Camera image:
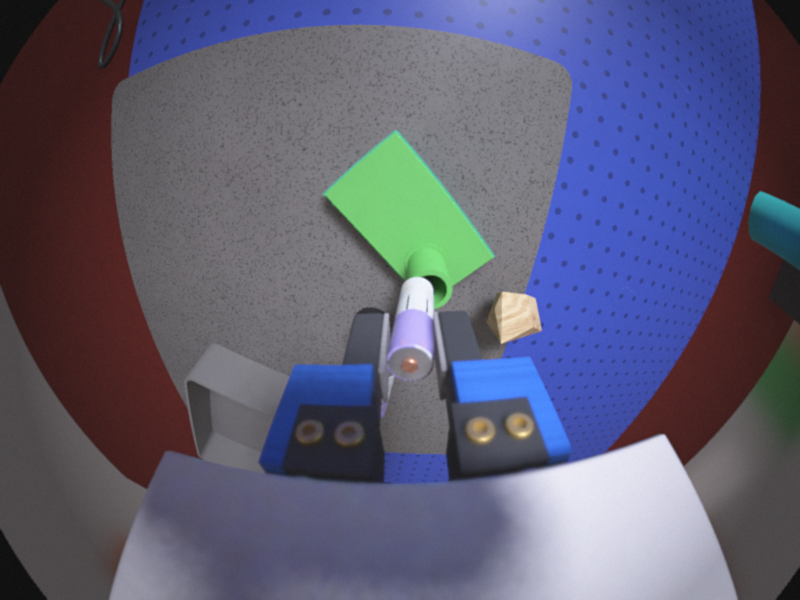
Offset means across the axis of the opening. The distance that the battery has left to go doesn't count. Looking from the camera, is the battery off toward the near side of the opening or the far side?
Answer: Near side
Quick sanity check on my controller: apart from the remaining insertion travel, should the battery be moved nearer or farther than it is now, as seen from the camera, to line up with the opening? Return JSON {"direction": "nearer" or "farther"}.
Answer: {"direction": "farther"}
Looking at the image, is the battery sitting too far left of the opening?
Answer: Yes
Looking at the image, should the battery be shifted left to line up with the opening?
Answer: No
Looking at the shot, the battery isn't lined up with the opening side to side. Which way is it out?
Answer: Left
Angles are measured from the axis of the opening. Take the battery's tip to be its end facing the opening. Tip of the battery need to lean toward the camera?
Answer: Yes
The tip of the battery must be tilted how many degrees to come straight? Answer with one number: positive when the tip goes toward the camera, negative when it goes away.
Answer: +3°
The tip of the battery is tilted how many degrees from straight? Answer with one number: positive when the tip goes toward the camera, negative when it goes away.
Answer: -3°
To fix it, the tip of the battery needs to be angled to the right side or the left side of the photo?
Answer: It needs to be angled to the left side.
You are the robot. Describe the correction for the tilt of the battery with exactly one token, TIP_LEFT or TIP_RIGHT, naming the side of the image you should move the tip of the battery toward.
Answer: TIP_LEFT
